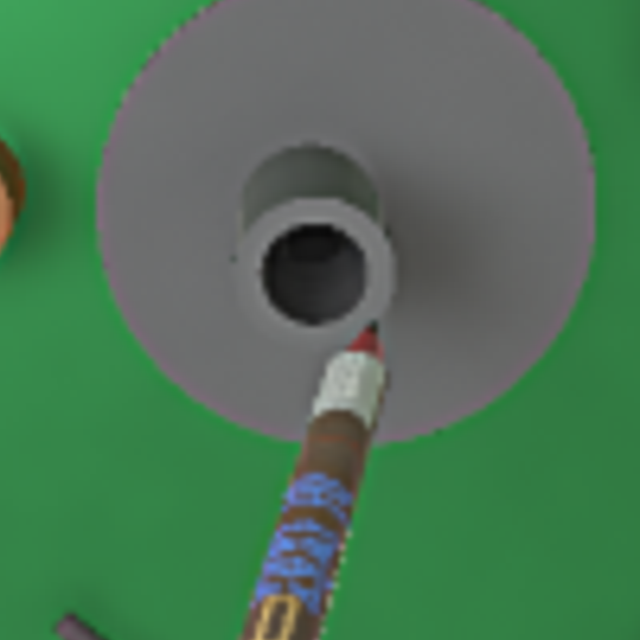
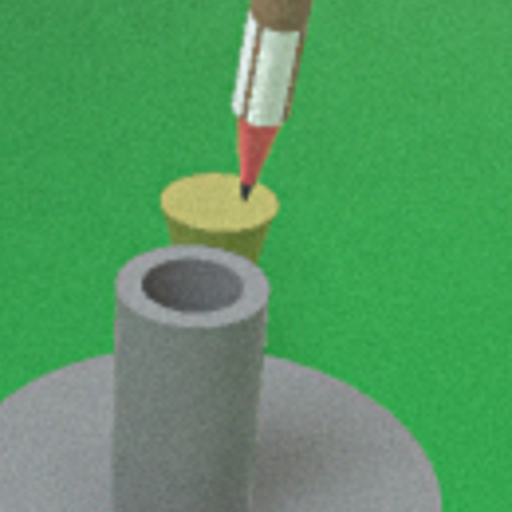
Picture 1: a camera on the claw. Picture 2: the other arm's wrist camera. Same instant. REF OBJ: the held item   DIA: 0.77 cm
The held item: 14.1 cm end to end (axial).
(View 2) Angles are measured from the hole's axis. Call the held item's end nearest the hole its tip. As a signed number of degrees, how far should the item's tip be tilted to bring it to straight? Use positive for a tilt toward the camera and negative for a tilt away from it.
+13°
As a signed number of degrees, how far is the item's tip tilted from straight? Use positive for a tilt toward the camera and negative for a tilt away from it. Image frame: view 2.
-13°
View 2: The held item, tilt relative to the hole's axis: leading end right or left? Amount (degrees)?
left, 5°
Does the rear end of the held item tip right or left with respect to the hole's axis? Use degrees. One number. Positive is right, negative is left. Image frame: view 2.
+5
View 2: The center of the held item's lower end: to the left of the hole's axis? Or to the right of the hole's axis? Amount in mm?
right, 7 mm
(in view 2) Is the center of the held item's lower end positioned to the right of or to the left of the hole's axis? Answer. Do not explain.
right
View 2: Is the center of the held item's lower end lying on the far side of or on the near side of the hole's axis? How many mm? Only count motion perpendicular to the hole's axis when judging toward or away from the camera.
far side, 5 mm
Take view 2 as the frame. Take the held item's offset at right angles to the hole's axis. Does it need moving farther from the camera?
No.
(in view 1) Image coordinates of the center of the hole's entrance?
x=314, y=274
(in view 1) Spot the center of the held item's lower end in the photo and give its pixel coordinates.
x=373, y=323
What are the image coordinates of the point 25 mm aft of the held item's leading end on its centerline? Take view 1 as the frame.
x=348, y=407
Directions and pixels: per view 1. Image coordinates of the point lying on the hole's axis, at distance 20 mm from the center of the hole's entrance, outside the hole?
x=318, y=311
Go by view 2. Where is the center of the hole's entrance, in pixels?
x=192, y=285
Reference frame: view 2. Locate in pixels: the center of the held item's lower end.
x=244, y=201
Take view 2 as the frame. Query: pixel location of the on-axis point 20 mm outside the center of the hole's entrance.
x=199, y=161
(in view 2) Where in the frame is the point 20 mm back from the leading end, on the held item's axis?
x=264, y=92
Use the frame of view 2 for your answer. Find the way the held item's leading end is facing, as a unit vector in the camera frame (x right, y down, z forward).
[-0.12, 0.59, 0.80]
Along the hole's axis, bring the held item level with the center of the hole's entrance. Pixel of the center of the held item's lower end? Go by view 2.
x=239, y=268
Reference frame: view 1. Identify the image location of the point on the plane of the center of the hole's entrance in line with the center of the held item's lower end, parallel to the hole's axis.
x=369, y=302
